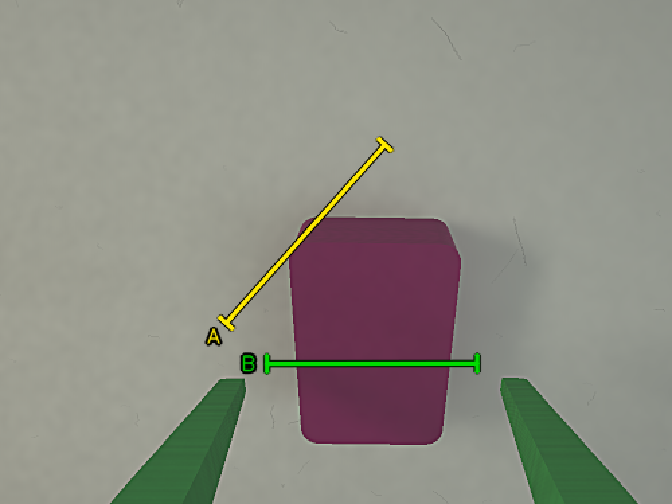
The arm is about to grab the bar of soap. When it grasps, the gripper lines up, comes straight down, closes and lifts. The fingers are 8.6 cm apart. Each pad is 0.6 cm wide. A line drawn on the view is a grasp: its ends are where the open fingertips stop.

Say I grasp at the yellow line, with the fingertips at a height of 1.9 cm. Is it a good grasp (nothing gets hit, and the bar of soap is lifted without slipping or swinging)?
No.
